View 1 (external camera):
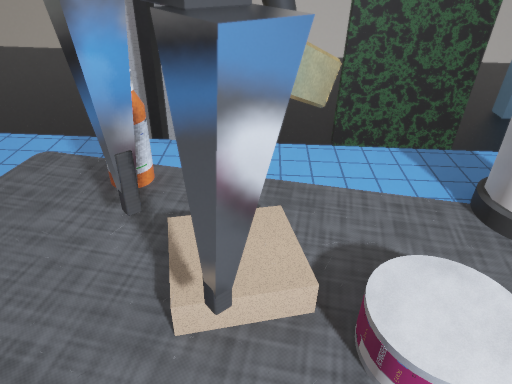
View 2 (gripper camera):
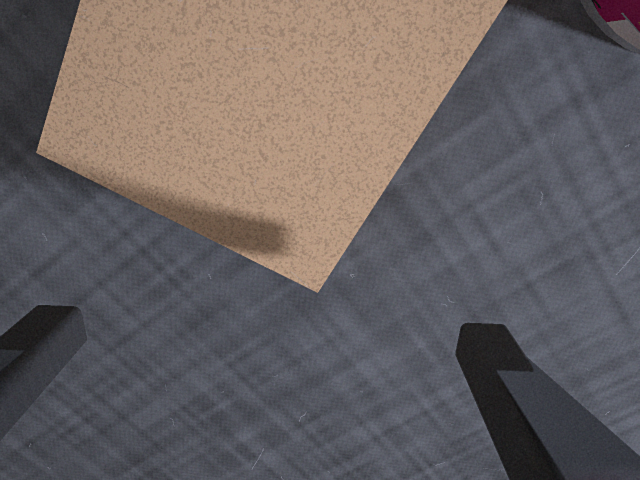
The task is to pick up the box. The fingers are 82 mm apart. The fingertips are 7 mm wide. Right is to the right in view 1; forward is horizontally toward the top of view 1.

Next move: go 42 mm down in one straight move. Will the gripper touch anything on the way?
No.
